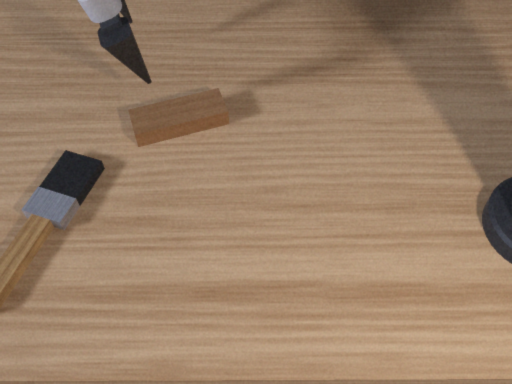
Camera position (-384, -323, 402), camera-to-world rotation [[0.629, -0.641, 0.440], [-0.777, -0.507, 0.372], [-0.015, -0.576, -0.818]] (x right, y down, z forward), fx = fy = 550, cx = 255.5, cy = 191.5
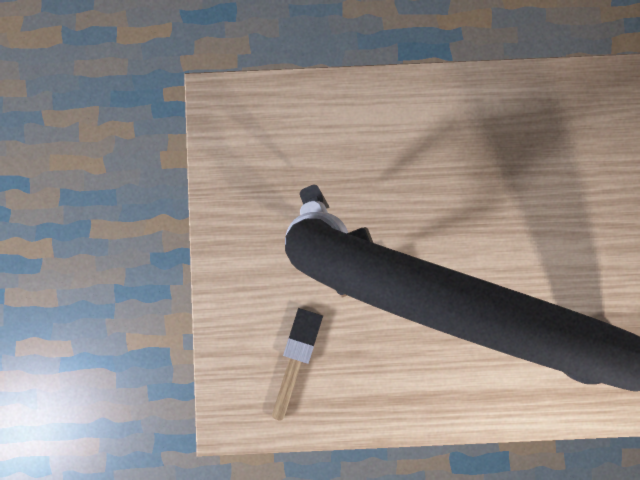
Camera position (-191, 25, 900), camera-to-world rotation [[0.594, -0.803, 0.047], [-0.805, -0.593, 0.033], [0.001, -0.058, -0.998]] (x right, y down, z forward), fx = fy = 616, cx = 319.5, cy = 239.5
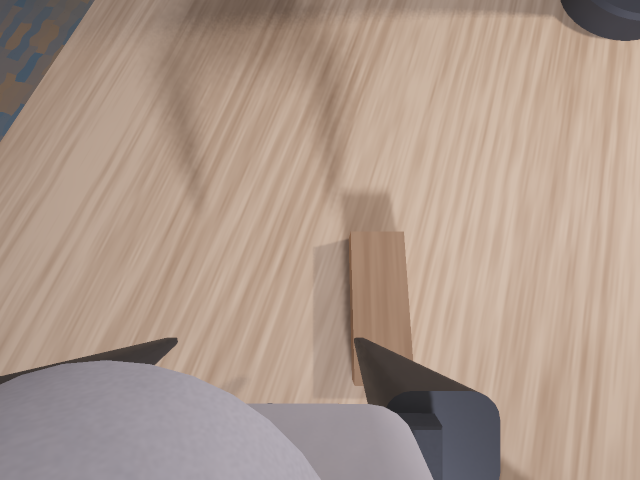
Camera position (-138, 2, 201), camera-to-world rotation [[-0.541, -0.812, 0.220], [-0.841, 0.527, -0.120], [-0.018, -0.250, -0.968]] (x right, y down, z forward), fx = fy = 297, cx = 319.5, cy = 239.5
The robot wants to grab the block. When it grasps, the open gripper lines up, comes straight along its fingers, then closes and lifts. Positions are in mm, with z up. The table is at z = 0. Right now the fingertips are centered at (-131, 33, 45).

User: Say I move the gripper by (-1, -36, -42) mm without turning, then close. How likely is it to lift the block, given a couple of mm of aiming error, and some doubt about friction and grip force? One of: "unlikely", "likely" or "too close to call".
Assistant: unlikely
